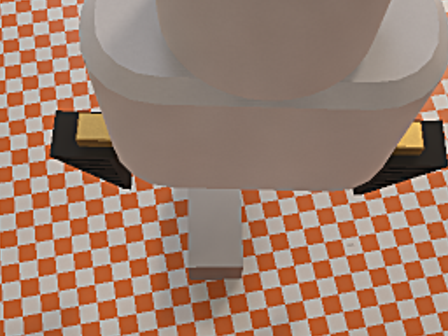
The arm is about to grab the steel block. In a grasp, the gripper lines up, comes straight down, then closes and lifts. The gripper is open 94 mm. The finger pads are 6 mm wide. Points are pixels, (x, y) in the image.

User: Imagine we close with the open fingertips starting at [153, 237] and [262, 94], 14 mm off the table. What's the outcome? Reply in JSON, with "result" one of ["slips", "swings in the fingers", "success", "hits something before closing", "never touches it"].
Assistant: {"result": "slips"}
